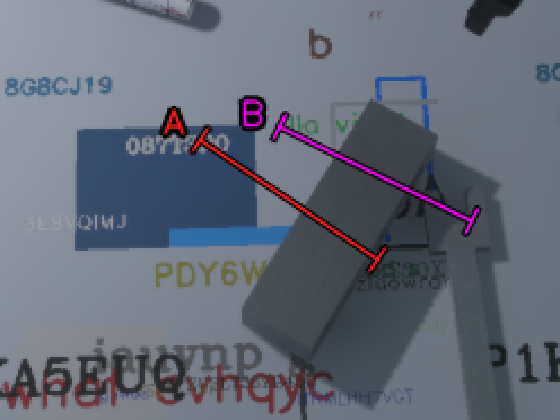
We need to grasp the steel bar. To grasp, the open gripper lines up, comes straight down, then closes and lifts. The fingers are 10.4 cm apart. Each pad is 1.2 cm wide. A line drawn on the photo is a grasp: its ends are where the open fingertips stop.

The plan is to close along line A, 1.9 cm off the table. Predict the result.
It's held firmly, and lifts cleanly.
